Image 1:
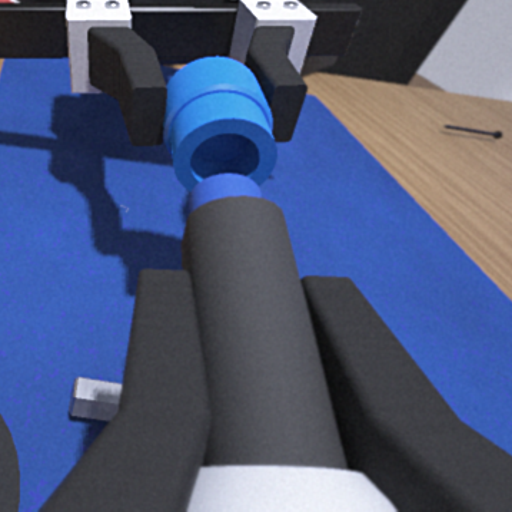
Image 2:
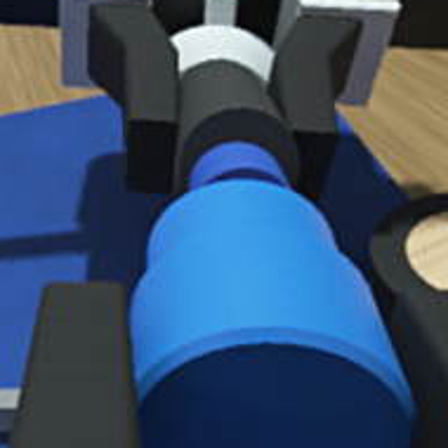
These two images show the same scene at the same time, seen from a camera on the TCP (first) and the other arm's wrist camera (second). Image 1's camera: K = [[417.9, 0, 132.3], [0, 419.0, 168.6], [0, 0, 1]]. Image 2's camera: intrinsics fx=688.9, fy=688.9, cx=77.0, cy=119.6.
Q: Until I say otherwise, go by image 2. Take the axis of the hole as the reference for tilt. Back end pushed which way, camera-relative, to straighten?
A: Toward the camera.

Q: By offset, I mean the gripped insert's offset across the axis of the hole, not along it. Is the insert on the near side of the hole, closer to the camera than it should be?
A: No

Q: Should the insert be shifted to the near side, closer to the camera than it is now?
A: Yes

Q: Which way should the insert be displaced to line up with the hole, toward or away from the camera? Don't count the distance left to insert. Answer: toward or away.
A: toward

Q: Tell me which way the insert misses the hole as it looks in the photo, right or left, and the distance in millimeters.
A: Right, 1.4 millimeters

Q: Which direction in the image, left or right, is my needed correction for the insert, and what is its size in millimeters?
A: Left, 1.4 mm

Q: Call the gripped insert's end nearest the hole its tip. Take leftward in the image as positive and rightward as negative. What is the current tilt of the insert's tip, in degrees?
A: -2°
